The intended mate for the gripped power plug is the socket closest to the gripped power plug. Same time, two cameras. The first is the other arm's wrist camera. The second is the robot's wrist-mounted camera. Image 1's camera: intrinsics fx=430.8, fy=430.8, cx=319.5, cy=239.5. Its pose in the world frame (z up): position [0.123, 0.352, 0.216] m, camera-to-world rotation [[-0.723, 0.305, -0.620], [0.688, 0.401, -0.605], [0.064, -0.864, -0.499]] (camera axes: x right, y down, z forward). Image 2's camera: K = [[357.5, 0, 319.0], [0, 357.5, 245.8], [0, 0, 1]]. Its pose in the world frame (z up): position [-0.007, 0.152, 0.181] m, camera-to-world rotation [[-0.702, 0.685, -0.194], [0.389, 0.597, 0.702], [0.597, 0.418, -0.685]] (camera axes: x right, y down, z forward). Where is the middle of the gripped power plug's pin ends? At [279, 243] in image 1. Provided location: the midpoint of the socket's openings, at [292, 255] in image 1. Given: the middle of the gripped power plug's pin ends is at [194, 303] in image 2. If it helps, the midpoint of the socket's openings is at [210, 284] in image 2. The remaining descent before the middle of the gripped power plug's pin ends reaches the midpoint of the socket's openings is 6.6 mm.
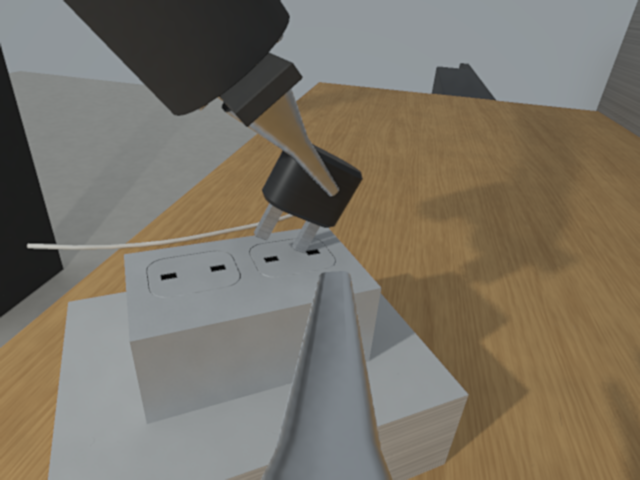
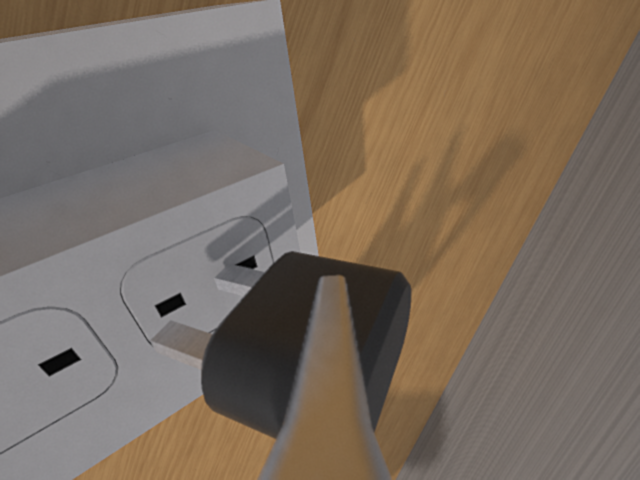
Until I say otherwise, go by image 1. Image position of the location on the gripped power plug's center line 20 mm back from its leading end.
[298, 209]
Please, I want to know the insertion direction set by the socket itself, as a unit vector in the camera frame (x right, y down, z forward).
[-0.06, 0.86, 0.50]
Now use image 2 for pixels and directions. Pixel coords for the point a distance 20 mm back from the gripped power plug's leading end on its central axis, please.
[261, 323]
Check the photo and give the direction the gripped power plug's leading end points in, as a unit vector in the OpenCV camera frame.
[-0.90, -0.16, 0.40]
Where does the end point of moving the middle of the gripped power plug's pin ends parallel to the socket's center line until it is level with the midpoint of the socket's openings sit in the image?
[185, 289]
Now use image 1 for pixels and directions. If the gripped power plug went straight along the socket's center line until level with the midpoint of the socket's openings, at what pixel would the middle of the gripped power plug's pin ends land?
[279, 255]
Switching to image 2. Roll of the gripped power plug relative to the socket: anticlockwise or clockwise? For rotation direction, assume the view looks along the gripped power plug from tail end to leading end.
clockwise
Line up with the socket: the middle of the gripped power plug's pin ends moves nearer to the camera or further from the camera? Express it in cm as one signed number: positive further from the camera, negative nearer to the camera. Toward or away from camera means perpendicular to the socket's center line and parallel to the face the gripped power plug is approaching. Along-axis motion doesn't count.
0.32
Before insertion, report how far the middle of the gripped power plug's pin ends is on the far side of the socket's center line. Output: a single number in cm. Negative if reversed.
-0.32
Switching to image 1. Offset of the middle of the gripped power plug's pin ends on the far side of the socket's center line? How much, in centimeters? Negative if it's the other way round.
-0.01
